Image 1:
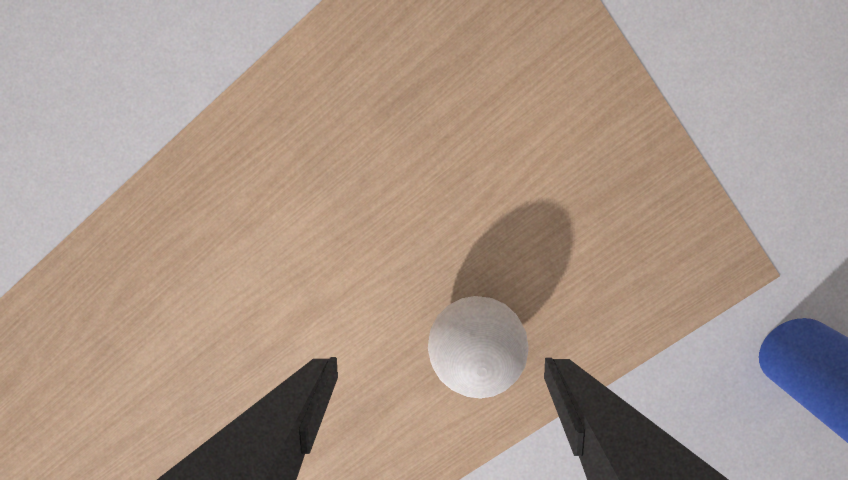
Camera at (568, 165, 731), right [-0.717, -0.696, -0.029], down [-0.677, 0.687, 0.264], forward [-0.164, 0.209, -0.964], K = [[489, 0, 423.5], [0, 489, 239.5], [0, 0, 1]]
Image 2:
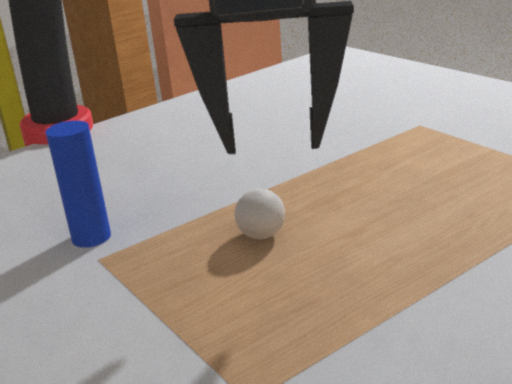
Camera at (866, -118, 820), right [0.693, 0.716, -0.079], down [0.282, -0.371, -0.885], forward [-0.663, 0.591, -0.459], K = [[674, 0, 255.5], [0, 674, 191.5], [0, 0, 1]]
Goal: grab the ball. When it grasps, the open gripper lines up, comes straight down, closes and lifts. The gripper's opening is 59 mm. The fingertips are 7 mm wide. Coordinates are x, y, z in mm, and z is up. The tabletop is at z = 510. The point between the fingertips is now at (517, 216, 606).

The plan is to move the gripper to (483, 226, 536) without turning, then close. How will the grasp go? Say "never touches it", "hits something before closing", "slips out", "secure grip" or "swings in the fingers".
secure grip

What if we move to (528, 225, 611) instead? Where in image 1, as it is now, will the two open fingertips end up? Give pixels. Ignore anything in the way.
(282, 373) and (495, 373)

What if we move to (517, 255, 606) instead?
(253, 447) and (447, 449)

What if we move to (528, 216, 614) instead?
(299, 355) and (520, 355)
